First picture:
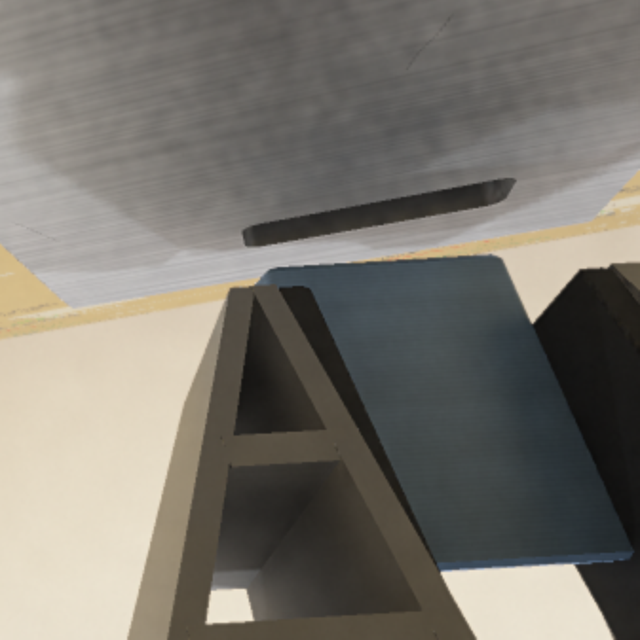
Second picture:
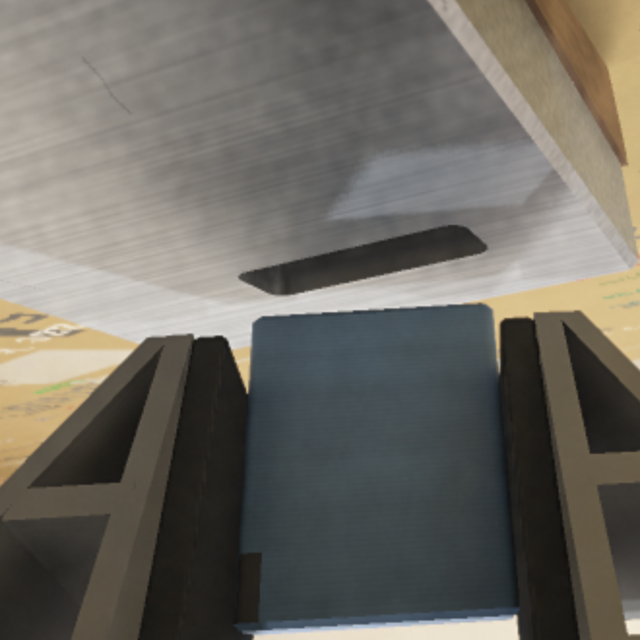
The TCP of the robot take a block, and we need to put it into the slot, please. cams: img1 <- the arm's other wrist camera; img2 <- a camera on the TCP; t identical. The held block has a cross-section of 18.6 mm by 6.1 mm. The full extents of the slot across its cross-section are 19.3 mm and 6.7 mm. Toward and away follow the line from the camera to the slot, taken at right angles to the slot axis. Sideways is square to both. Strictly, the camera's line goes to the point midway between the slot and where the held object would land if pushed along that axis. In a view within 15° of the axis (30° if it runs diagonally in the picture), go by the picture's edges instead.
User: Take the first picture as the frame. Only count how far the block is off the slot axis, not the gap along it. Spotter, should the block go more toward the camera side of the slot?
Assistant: Yes
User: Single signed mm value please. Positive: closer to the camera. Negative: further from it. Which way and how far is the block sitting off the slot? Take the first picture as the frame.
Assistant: -3.8
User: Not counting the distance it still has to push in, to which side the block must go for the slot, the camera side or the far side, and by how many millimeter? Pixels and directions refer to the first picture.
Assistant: To the camera side, 3.8 mm.
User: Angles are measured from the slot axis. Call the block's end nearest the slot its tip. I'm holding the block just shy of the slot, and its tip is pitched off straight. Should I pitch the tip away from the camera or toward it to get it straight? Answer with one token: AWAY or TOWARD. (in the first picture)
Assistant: TOWARD
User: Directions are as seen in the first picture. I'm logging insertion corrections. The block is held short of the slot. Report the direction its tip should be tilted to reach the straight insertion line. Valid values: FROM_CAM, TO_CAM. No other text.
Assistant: TO_CAM
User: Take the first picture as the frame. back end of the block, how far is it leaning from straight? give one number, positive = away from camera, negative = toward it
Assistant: -3°
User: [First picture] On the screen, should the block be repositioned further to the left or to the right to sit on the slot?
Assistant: It should be repositioned further to the right.
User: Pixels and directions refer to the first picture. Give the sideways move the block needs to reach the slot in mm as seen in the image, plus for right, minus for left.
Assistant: +1.5 mm
